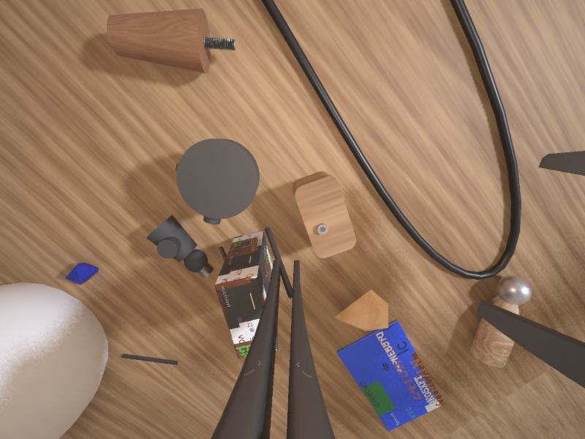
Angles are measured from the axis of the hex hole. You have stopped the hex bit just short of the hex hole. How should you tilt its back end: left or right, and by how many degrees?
Left, 9°
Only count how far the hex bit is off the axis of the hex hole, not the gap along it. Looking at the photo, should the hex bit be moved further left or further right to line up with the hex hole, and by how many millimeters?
Further right, 30.5 mm
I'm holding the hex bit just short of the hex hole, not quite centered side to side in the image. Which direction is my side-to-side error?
Leftward.
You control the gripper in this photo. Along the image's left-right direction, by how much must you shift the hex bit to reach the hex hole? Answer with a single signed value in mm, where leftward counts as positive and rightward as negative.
-30.5 mm
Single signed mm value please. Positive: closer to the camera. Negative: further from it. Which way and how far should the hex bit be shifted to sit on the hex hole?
-14.5
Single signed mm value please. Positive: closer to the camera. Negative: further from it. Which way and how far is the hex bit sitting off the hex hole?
14.5
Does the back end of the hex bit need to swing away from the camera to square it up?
No
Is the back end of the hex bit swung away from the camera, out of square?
Yes
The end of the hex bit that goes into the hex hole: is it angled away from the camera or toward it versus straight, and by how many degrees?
Toward the camera, 31°
